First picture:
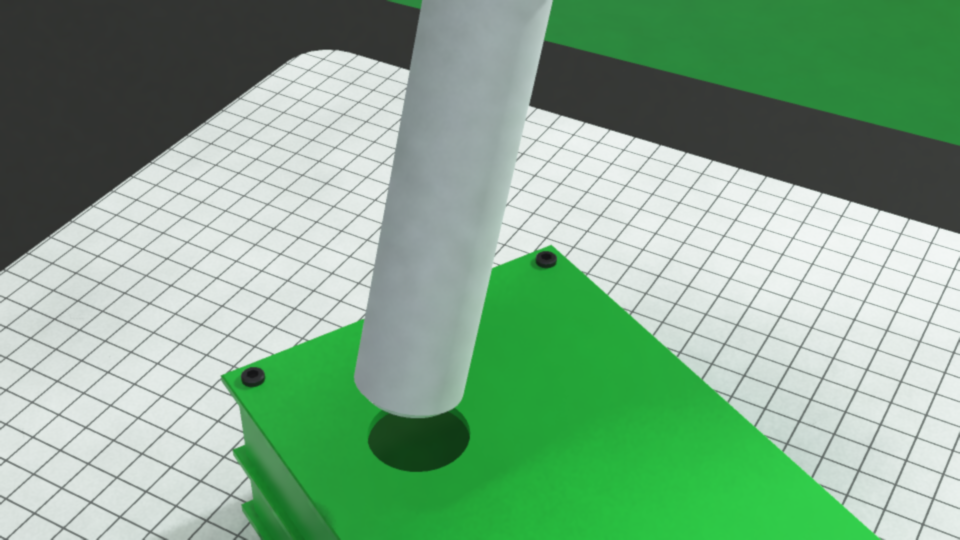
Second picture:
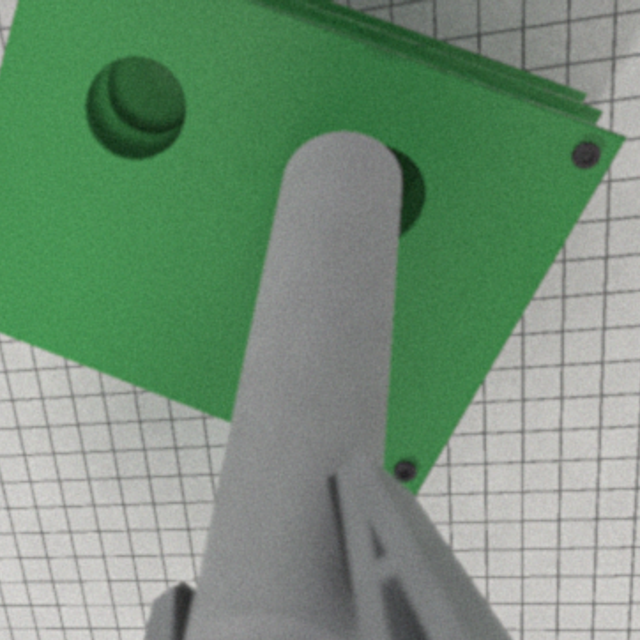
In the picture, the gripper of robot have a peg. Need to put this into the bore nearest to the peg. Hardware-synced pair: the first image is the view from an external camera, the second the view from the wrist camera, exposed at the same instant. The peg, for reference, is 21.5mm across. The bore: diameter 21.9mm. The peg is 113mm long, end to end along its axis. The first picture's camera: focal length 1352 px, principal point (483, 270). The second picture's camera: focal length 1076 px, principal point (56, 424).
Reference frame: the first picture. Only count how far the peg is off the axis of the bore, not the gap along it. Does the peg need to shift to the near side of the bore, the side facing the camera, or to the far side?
far
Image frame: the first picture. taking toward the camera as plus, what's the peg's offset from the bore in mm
+12 mm
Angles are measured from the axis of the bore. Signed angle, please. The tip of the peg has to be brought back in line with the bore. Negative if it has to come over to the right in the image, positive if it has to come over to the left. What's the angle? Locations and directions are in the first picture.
-12°
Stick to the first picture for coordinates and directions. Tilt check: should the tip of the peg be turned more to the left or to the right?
right
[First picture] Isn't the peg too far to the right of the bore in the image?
No
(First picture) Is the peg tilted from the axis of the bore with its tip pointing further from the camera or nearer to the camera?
nearer
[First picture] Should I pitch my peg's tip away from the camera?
Yes.
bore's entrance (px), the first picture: (418, 433)
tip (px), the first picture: (407, 392)
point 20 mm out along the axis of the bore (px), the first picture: (416, 364)
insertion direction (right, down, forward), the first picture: [0.00, 0.78, 0.62]
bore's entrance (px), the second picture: (371, 197)
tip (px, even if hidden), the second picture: (342, 178)
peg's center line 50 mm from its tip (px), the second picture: (319, 344)
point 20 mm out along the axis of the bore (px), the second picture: (372, 226)
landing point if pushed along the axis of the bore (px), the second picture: (343, 148)
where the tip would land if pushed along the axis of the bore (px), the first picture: (410, 475)
